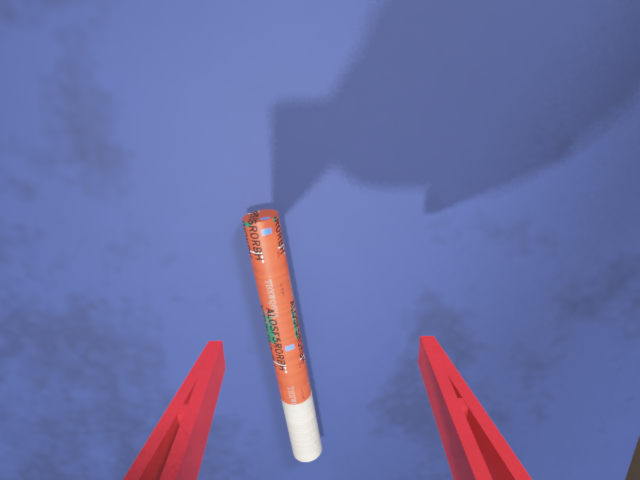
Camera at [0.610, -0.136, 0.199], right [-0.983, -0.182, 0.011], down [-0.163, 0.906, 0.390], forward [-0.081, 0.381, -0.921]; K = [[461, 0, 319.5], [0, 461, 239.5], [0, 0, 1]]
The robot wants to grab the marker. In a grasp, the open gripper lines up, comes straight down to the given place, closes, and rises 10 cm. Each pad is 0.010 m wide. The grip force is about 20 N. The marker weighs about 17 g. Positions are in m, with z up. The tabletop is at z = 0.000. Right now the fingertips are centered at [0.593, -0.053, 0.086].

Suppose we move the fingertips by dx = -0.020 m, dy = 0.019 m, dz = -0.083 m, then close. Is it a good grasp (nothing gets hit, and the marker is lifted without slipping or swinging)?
No

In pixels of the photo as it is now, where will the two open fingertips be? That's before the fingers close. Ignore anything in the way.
[292, 285] and [412, 282]

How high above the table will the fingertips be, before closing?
0.003 m
